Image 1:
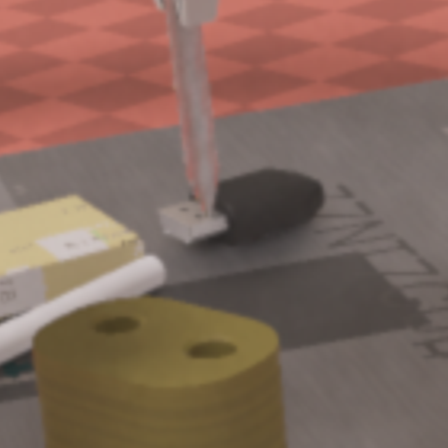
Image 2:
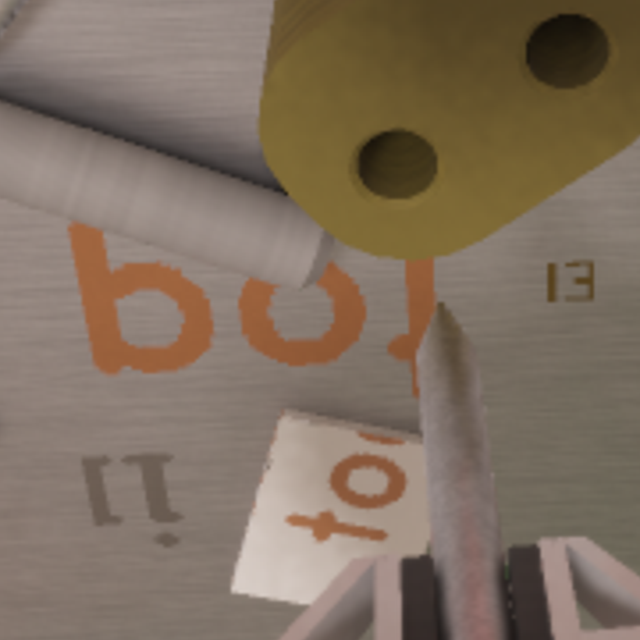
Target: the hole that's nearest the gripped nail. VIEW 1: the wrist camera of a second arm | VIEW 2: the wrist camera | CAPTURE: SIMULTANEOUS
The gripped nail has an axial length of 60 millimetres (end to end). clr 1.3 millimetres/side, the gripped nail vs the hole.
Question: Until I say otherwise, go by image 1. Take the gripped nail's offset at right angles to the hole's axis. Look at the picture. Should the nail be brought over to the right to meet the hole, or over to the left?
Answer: left

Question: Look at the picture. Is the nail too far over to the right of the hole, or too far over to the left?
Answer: right

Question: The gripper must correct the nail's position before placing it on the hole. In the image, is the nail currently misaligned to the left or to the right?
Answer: To the right

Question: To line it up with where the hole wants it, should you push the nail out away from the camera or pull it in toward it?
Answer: Pull in

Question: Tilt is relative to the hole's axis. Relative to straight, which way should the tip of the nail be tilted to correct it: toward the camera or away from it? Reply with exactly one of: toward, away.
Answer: away

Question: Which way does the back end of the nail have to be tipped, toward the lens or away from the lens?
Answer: Toward the lens

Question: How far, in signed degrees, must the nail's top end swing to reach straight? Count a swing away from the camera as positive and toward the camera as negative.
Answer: -2°

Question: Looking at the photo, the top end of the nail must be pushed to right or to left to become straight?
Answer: right

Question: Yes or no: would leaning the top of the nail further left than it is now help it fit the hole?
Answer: no

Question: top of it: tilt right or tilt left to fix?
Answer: right
